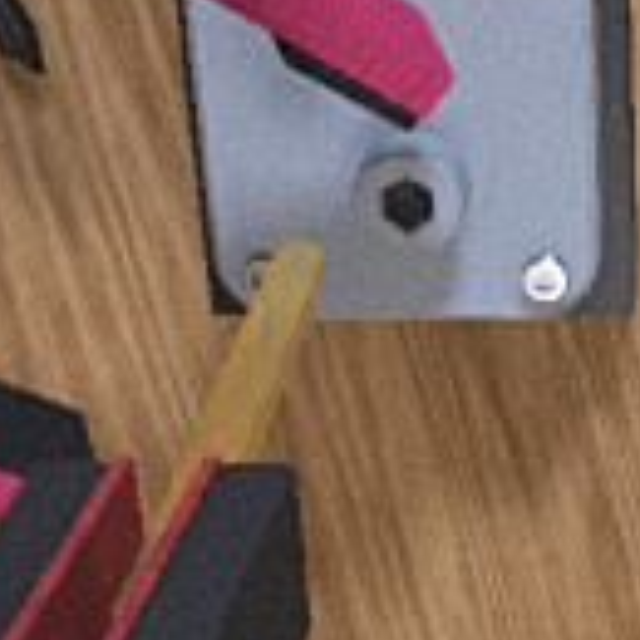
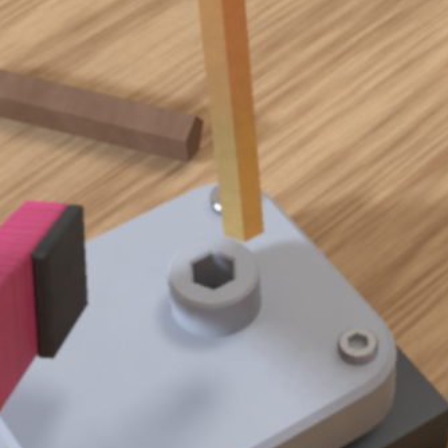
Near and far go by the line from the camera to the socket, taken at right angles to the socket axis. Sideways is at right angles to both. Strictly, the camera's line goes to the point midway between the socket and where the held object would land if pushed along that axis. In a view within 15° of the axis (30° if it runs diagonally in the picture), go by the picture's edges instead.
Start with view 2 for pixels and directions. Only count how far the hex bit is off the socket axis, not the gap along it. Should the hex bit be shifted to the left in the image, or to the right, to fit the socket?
It should be shifted to the left.

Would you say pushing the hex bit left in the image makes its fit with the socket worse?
No

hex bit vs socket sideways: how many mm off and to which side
4 mm, right

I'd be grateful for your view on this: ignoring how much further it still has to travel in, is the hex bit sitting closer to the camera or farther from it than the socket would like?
closer

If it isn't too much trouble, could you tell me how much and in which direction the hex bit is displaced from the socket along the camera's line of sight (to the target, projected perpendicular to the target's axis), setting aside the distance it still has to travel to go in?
7 mm toward the camera
